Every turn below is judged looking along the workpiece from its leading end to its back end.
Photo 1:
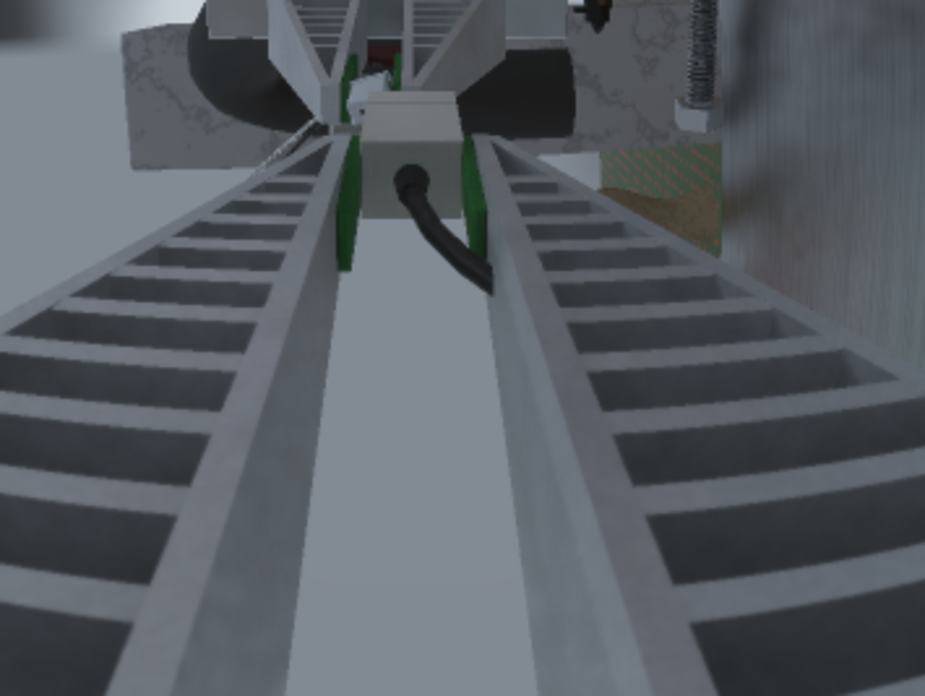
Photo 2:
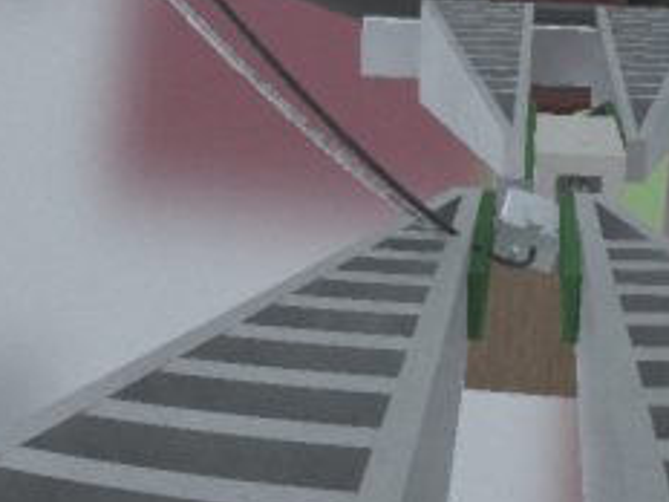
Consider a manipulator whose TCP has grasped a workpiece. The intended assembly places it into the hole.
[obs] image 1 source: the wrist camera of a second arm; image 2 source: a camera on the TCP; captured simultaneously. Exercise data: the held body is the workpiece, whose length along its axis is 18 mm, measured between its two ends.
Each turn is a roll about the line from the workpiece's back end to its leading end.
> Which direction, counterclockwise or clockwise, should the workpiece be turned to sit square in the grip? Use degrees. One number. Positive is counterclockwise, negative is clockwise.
-16
